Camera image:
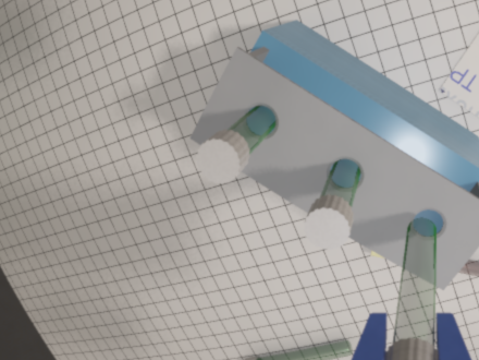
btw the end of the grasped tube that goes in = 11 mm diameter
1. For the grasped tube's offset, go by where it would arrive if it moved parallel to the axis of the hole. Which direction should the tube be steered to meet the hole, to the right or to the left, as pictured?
It should be steered to the right.
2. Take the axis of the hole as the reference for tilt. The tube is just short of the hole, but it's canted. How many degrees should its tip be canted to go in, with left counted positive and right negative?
+3.0°
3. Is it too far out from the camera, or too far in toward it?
Too far in toward the camera, 1 mm.
